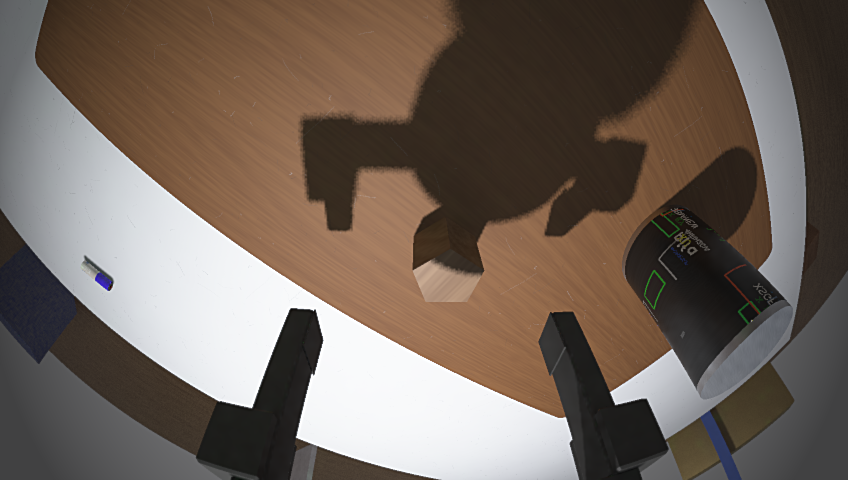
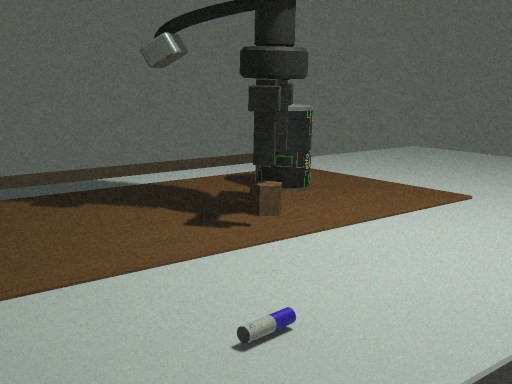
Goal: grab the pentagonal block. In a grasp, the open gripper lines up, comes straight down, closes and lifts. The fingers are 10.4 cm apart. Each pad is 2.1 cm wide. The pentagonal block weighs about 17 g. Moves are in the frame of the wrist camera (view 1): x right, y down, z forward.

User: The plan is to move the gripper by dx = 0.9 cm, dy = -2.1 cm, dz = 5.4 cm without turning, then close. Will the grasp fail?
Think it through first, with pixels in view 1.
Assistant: Open fingertips: (360, 269) and (527, 271)
Their height above the table: 0.6 cm
Way in: clear.
The fingers overlap it by 2.7 cm from their tips.
Width at the pads: 2.8 cm
Once gripped, the pads press on it about 20° from head-on.
Weight: about 17 g
Center of mass: (445, 260), 1.2 cm horizontally from the middle of where it's gripped
The pads can hold that.
Answer: No
